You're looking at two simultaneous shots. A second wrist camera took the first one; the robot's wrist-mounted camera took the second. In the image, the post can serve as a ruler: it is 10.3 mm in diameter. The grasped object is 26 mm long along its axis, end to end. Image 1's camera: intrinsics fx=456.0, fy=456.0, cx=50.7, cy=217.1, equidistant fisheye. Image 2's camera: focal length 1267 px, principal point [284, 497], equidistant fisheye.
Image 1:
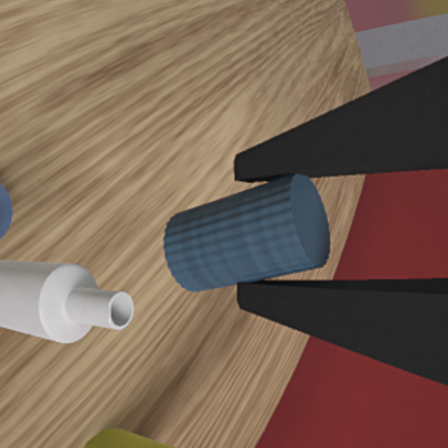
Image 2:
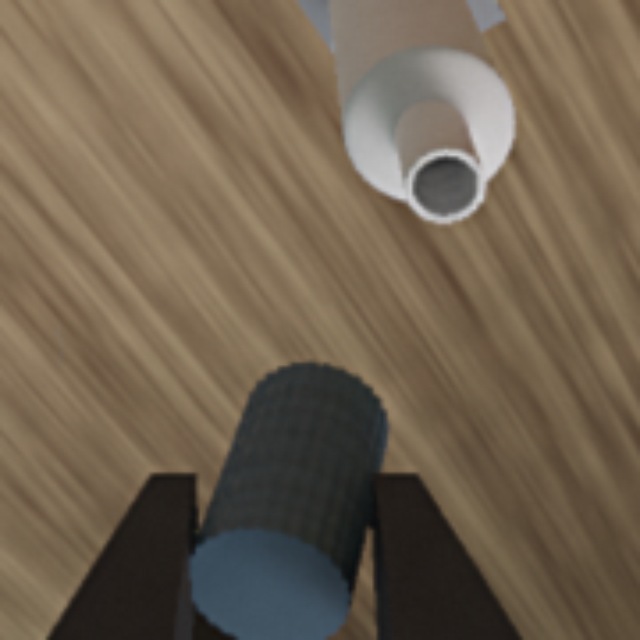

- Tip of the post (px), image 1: [121, 310]
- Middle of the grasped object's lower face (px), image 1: [190, 251]
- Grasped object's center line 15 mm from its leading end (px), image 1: [255, 234]
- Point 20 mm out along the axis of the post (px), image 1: [183, 318]
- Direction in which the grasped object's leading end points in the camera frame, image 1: [-0.57, 0.24, 0.79]
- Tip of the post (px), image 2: [445, 186]
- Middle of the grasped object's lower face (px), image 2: [317, 421]
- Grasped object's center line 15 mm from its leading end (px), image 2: [290, 512]
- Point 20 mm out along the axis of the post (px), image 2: [465, 260]
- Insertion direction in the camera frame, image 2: [0.00, -0.62, 0.78]
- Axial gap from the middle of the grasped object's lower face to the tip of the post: 31.3 mm
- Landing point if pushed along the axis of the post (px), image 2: [312, 282]
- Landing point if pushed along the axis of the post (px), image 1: [81, 250]
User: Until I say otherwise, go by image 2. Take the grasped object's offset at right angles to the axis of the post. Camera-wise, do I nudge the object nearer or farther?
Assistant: nearer
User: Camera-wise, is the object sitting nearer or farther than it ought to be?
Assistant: farther
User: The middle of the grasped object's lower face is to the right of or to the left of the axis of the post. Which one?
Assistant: Left
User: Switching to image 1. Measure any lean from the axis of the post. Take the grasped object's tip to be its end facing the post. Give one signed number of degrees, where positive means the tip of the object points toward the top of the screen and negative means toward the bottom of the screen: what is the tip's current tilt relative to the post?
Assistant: -11
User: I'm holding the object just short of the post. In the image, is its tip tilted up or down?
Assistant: Down
